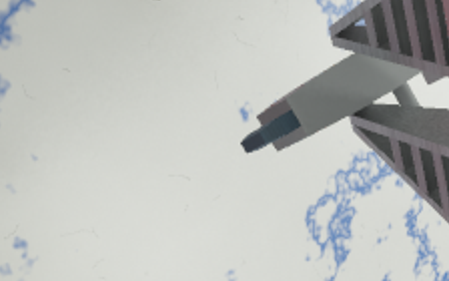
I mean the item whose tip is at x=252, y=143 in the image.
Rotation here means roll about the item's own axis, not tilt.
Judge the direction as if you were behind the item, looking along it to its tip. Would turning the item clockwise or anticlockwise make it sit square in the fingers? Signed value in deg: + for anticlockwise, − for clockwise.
26
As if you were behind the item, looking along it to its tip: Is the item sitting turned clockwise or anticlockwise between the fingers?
clockwise
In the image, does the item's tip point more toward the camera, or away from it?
toward
